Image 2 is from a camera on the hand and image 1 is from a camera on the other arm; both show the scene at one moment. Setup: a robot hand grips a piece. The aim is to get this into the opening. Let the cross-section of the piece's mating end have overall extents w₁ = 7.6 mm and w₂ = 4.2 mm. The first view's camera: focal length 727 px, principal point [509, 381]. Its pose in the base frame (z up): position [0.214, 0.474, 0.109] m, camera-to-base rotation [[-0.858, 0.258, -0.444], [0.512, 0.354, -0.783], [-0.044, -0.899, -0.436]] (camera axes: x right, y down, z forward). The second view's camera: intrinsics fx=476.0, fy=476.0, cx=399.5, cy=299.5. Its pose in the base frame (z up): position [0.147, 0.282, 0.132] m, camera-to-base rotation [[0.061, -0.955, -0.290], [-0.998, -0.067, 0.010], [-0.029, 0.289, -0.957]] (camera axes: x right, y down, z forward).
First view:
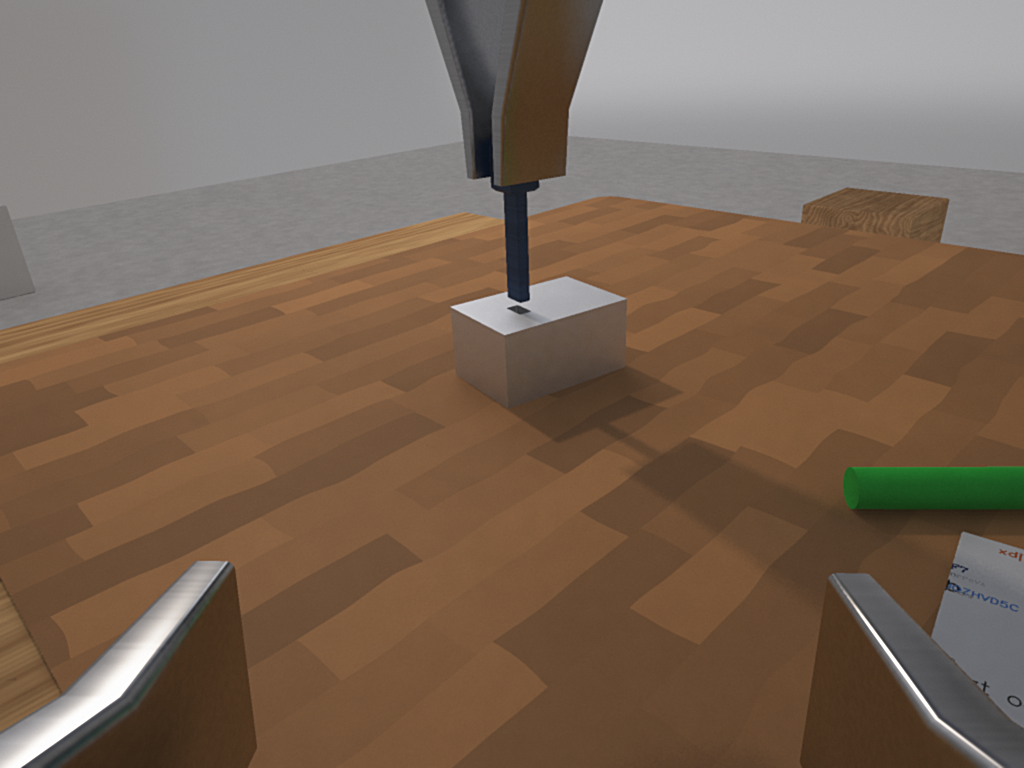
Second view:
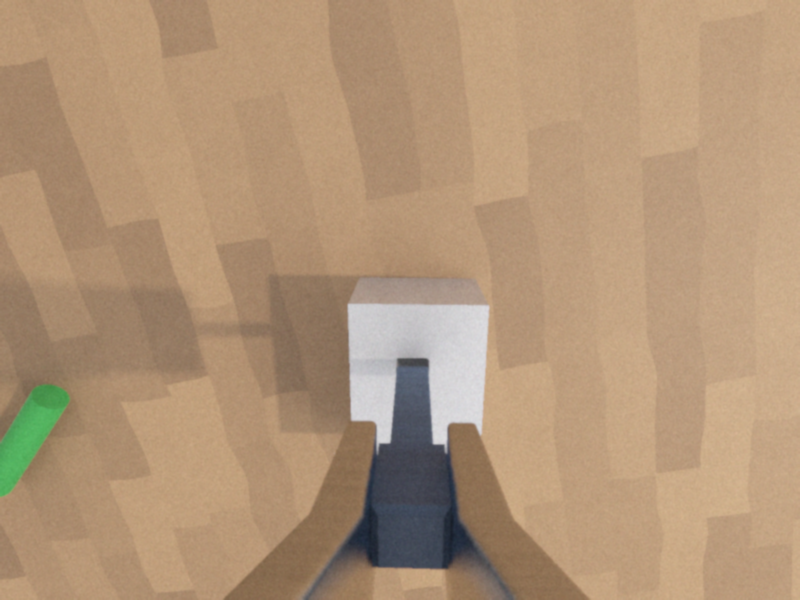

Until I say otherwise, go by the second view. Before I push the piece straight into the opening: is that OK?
Yes. It's lined up and straight, so slide it straight in.
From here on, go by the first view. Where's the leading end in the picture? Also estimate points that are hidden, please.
[518, 299]
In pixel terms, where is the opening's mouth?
[518, 309]
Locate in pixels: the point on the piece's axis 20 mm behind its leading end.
[516, 239]
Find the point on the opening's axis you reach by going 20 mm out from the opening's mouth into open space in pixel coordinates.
[516, 250]
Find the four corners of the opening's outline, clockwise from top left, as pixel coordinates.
[505, 308], [517, 304], [532, 311], [520, 314]
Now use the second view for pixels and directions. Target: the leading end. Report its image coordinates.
[412, 374]
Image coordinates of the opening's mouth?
[412, 367]
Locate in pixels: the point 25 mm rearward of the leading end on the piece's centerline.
[411, 433]
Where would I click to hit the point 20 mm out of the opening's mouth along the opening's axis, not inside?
[412, 408]
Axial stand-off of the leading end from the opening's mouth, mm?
4 mm
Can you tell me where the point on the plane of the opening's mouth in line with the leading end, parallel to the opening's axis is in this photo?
[412, 367]
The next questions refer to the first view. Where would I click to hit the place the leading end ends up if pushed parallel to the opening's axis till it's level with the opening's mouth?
[519, 309]
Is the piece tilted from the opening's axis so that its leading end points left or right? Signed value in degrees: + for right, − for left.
-0.4
